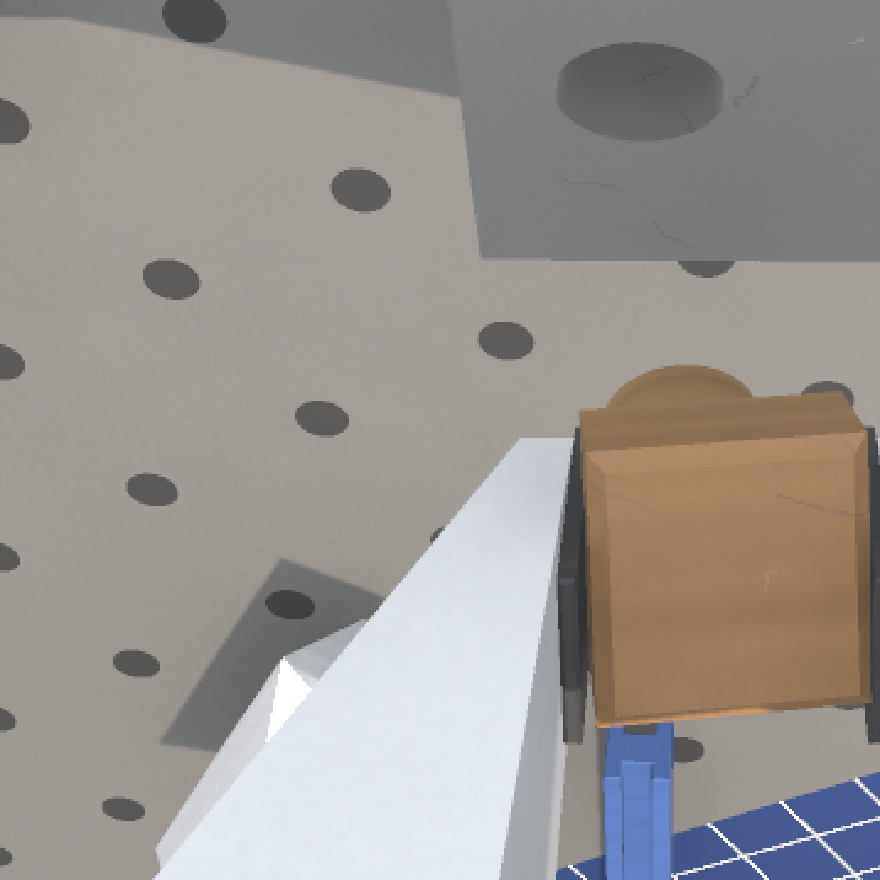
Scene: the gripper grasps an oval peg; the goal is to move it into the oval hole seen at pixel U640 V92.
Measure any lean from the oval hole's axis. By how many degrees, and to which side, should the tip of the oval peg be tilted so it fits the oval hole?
6° to the right
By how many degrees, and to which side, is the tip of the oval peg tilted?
6° to the left
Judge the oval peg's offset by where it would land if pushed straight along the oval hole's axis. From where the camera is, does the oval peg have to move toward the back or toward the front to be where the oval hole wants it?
front
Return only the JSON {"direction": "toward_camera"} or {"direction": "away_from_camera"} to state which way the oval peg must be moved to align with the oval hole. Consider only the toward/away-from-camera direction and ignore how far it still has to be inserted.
{"direction": "toward_camera"}
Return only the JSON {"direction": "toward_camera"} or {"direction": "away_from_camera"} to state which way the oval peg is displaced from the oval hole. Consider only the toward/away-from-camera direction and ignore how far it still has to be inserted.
{"direction": "away_from_camera"}
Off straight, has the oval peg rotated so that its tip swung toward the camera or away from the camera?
Away from the camera
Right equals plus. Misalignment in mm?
4 mm
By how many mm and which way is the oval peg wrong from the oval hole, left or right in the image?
4 mm right
